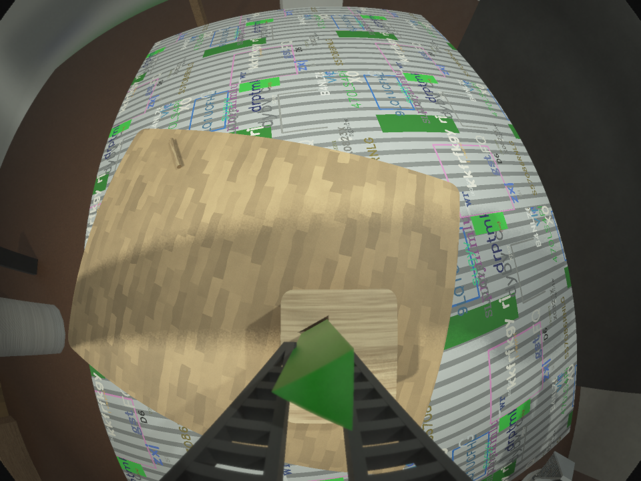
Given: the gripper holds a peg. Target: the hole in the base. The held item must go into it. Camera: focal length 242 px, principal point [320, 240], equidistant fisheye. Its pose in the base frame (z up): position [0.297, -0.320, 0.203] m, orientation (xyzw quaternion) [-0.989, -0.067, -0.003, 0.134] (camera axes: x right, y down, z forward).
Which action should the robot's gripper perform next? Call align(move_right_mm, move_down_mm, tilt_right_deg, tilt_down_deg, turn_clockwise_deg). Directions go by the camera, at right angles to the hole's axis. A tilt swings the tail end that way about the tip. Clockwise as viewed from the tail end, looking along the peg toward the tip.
align(0.0, 0.2, 0, 0, 0)
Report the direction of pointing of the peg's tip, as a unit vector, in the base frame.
[0.00, 0.00, -1.00]
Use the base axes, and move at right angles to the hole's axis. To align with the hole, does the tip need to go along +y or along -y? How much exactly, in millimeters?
-y, 0.2 mm
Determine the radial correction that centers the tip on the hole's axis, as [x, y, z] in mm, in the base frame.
[0.0, -0.2, 0.0]
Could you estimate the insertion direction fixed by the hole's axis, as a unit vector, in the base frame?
[0.00, 0.00, -1.00]
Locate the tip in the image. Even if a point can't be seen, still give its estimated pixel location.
[318, 333]
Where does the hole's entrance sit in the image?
[318, 332]
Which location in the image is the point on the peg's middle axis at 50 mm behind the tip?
[320, 348]
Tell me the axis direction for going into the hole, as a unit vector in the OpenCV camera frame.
[-0.02, 0.27, 0.96]
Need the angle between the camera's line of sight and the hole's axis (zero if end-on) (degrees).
6 deg
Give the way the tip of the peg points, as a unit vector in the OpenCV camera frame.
[-0.02, 0.27, 0.96]
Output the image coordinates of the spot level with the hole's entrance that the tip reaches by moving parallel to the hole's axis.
[318, 332]
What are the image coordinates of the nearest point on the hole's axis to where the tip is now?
[318, 334]
